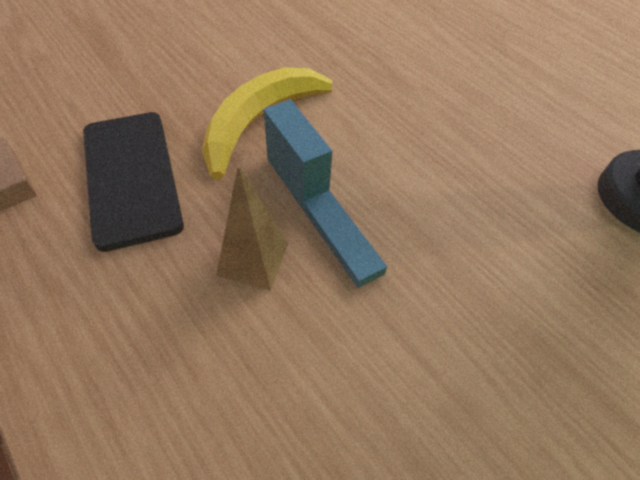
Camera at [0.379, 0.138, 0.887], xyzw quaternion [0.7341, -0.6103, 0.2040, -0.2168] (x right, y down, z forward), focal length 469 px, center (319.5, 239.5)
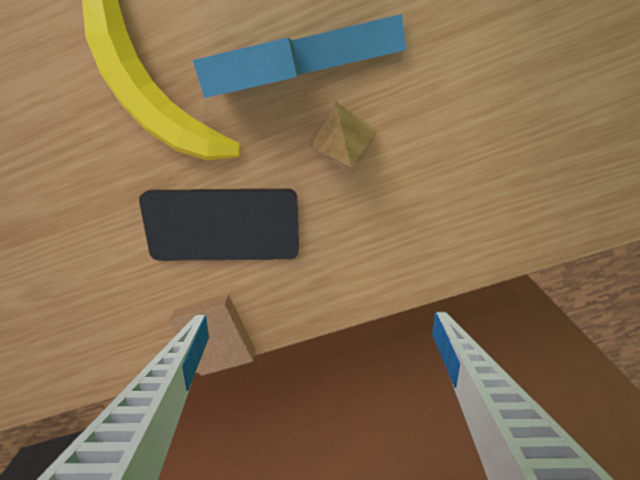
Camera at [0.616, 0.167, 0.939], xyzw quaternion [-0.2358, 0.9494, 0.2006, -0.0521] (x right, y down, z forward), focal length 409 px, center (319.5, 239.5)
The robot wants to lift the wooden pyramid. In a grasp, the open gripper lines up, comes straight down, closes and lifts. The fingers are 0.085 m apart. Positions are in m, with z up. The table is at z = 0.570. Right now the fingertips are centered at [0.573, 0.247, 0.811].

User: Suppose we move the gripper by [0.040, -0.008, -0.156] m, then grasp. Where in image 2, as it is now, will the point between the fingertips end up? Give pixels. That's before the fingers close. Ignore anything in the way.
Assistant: [274, 161]

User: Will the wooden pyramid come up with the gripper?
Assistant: No

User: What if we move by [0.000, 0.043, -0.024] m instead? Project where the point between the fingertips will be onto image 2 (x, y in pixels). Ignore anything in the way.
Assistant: [277, 362]

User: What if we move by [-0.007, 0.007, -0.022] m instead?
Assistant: [326, 313]
